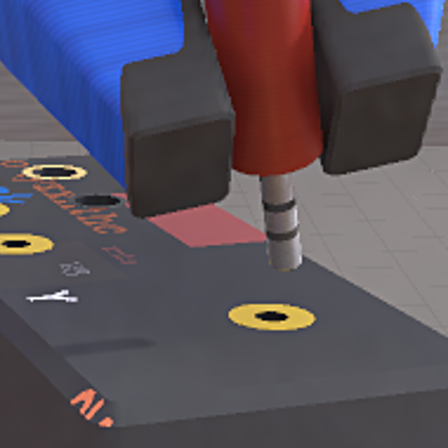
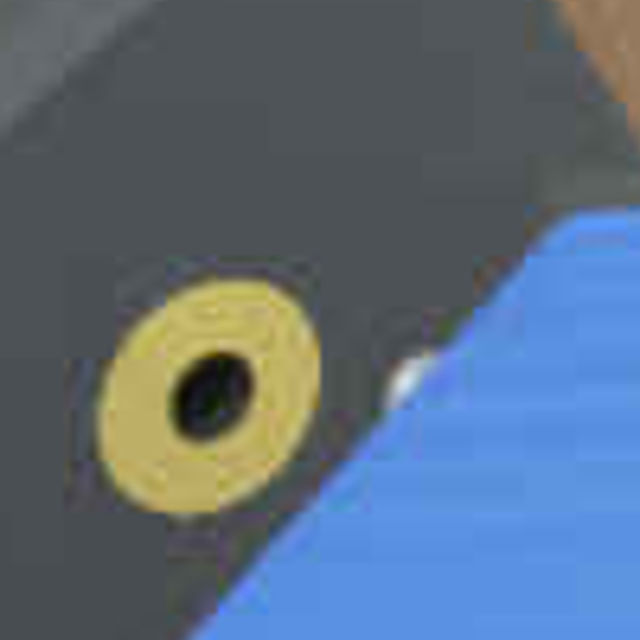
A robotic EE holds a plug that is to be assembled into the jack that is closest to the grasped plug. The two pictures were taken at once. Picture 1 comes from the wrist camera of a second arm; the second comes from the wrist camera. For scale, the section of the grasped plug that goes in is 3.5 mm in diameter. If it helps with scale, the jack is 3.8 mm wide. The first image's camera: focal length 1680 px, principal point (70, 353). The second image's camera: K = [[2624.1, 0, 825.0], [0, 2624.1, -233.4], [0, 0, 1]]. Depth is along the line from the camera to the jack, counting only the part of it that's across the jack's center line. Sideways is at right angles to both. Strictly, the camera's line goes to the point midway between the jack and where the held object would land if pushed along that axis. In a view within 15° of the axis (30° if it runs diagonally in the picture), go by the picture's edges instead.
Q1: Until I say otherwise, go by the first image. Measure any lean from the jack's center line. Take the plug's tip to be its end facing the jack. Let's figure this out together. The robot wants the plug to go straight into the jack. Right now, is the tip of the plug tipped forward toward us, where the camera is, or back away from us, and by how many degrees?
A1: Back away from us, 16 degrees.
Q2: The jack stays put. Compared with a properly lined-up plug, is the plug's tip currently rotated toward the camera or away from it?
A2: The tip is rotated 16° away from the camera.
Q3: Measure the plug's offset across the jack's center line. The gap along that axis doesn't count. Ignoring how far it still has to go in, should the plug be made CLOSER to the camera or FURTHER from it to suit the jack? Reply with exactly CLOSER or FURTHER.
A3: FURTHER
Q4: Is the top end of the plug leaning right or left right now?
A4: Left
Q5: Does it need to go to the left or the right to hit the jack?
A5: left
